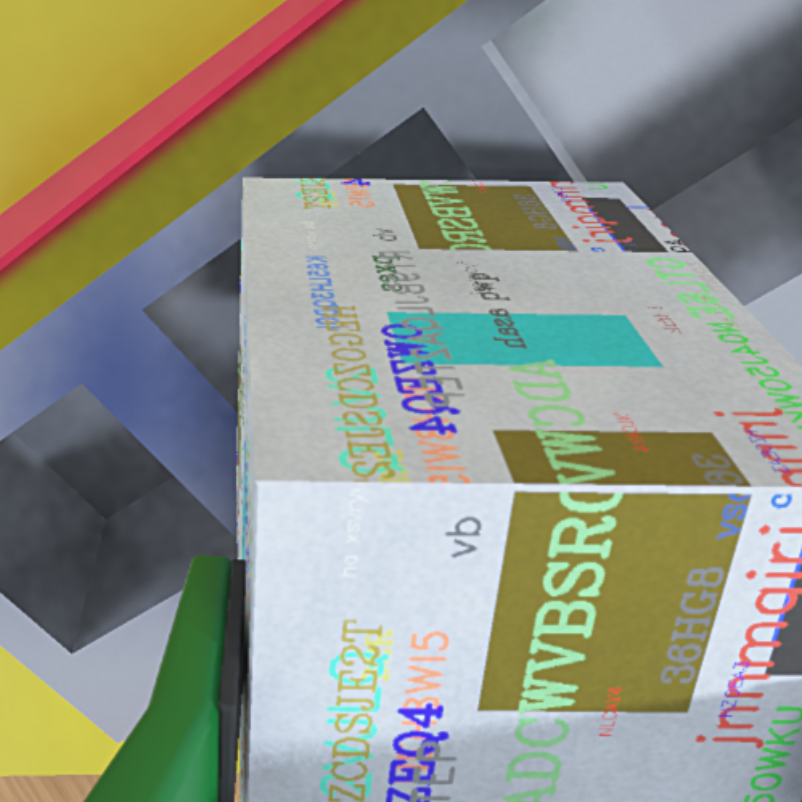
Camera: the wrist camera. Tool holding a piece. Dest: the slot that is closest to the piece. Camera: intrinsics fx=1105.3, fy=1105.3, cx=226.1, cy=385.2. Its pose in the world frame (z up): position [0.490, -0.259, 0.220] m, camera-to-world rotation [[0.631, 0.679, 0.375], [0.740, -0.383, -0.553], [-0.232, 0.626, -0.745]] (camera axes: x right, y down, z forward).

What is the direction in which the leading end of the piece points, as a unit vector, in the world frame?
[0.00, -0.30, -0.95]
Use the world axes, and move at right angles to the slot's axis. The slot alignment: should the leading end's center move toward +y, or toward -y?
-y
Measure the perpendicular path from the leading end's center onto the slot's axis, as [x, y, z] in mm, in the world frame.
[-0.1, -6.1, 1.3]
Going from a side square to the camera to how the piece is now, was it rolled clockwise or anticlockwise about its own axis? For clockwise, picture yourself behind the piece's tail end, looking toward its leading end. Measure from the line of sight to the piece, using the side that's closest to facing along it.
Clockwise
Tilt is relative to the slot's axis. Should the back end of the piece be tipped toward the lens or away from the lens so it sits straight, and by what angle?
Away from the lens, 2°
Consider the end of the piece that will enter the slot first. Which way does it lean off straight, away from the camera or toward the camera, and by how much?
Away from the camera, 2°
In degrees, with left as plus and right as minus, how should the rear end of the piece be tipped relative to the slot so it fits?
+4°
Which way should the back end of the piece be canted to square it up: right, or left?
It should be canted left.
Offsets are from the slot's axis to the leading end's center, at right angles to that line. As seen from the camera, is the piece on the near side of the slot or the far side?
near
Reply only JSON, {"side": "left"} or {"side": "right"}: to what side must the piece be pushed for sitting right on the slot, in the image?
{"side": "left"}
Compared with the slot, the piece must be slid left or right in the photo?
Left
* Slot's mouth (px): (377,338)
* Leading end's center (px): (414,349)
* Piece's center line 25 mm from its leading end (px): (443,436)
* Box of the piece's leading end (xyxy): [236, 177, 623, 496]
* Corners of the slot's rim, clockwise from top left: (141,309), (423,107), (613,367), (340,522)
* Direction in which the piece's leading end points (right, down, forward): [0.00, -0.48, 0.88]
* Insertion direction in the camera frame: [0.07, -0.53, 0.85]
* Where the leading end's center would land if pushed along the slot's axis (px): (410,317)
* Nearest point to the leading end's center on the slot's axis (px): (380,370)
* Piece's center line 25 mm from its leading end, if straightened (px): (429,445)
